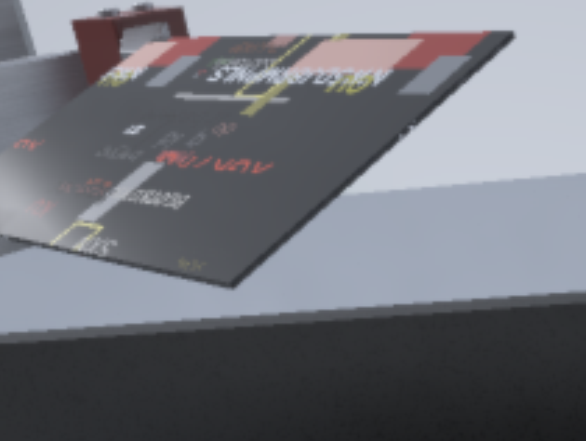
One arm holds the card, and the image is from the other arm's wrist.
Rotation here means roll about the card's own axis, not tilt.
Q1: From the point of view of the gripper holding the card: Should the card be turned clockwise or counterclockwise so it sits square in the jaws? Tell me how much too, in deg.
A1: 19° counterclockwise

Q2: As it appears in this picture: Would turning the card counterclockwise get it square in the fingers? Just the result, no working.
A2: No

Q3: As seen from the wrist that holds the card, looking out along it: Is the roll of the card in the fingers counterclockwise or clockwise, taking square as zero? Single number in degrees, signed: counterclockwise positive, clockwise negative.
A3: -19

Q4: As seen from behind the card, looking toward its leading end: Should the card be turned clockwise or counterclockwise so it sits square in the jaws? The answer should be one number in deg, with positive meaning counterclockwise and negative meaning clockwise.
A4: 19
